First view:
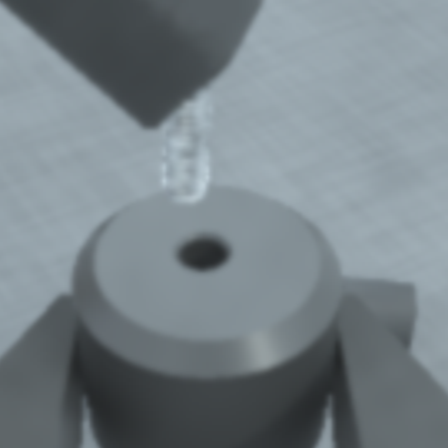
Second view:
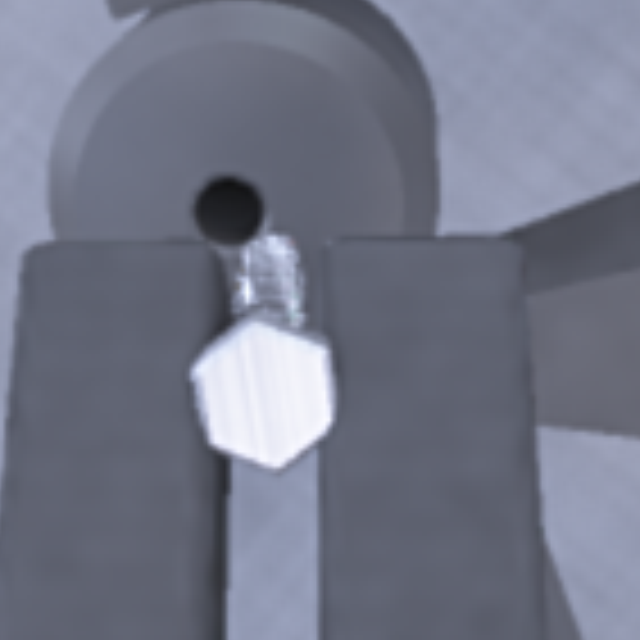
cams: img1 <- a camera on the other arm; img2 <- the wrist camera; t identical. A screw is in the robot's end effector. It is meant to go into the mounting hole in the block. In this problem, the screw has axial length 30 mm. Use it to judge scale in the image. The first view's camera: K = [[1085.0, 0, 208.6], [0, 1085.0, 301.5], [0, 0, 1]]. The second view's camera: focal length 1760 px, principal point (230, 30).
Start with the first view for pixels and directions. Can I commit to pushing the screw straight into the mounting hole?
Not yet. Tilt the screw's back end 3° left and 6° farther from the camera, pivoting on its tip. Move the screw 1.6 mm right and 3.6 mm farther from the camera. Then slide it straight in.
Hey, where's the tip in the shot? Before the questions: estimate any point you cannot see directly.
(184, 188)
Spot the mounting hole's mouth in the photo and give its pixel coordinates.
(202, 251)
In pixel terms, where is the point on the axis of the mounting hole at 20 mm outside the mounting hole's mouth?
(201, 84)
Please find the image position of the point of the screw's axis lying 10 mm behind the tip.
(188, 105)
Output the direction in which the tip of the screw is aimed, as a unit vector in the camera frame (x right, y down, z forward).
[-0.05, 0.62, 0.78]
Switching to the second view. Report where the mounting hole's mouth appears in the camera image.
(228, 214)
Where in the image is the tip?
(271, 265)
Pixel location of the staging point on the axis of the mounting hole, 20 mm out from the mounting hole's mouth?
(189, 302)
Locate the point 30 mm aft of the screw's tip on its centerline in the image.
(266, 400)
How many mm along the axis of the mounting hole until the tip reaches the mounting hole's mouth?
11.2 mm
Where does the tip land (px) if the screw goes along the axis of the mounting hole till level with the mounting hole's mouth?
(285, 219)
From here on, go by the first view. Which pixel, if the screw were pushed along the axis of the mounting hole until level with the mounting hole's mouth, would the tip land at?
(186, 276)
